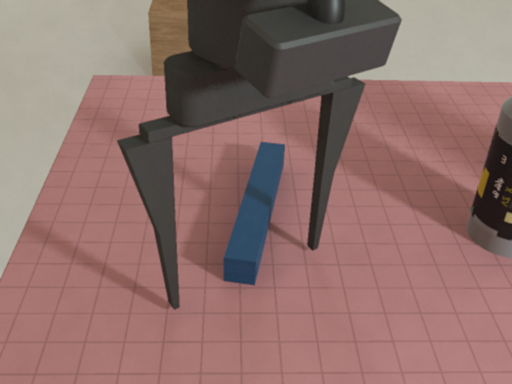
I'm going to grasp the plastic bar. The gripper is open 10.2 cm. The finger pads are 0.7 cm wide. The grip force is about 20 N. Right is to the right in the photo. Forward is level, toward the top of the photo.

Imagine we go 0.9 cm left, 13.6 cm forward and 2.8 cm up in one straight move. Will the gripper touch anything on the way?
No.
